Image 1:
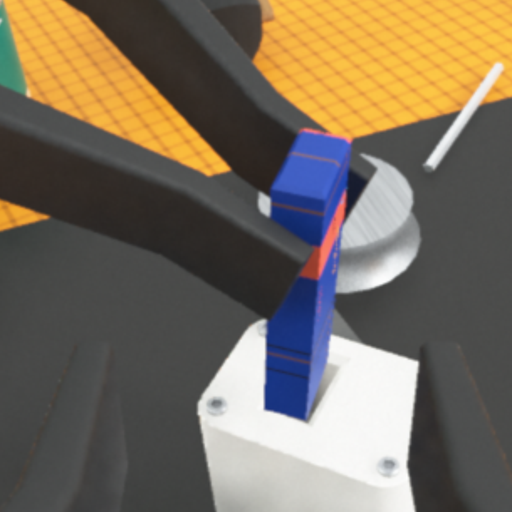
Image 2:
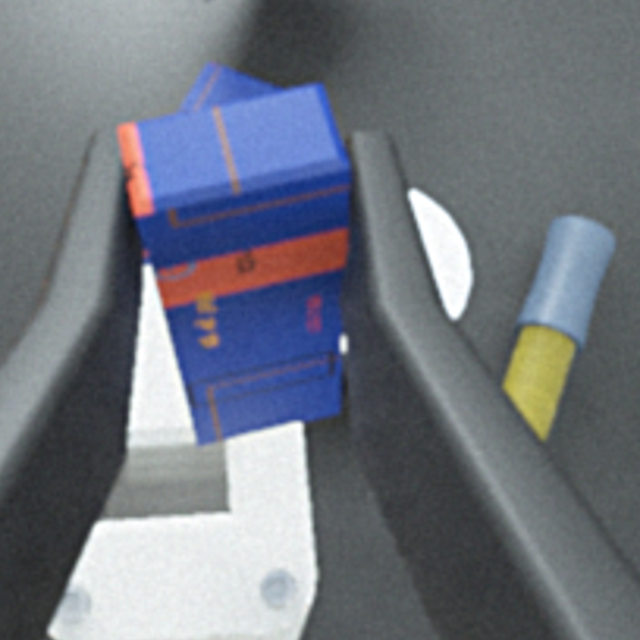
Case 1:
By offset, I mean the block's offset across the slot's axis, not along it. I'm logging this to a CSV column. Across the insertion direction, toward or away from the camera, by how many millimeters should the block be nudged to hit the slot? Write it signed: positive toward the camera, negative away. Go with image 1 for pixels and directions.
-15.9
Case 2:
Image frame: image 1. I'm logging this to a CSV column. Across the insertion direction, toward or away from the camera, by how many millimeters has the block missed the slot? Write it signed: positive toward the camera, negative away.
15.9
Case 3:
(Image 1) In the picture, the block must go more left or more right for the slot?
More right
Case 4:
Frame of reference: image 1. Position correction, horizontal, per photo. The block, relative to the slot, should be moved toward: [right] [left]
Right
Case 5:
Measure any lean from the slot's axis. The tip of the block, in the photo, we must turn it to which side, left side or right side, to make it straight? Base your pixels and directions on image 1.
right
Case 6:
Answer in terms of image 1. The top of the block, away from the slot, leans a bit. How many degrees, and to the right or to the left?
4.6° to the right
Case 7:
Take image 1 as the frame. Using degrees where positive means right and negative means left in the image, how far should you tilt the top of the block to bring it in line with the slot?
-4.6°
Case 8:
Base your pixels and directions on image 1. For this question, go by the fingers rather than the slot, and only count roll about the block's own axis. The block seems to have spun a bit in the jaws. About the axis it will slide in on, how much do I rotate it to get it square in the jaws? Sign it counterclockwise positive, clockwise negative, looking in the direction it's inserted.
-12.7°
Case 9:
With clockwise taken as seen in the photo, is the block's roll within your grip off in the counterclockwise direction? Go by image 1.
Yes
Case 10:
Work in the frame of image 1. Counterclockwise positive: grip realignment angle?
-12.7°
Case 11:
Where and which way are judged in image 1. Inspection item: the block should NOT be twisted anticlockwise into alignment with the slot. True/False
True
